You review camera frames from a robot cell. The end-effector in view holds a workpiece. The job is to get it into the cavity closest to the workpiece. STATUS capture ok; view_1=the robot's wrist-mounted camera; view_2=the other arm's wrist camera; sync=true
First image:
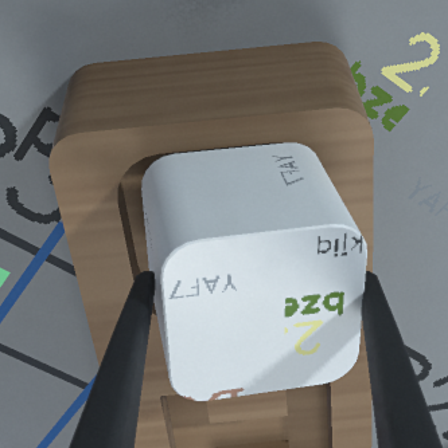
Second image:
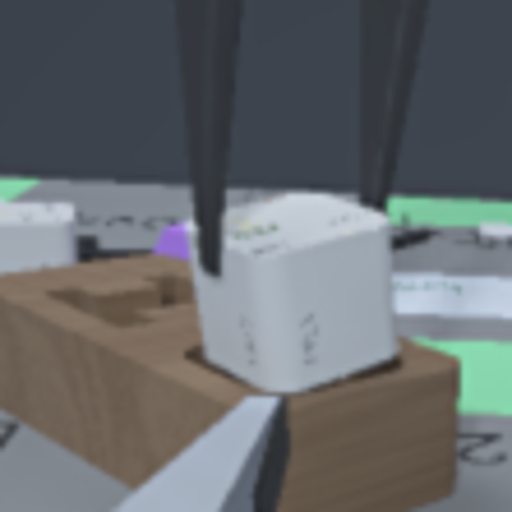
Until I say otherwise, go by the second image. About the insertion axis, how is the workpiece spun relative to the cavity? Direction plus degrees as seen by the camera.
CW 4.3°
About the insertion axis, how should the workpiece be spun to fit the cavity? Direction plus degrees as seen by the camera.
CCW 4.3°
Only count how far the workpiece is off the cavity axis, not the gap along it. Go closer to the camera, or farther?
Farther.
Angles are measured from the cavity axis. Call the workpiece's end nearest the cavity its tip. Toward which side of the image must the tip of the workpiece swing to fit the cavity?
Left
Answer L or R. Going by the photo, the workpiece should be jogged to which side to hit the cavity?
L
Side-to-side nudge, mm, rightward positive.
-2 mm
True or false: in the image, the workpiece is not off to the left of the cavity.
True
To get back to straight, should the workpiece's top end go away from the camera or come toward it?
Away
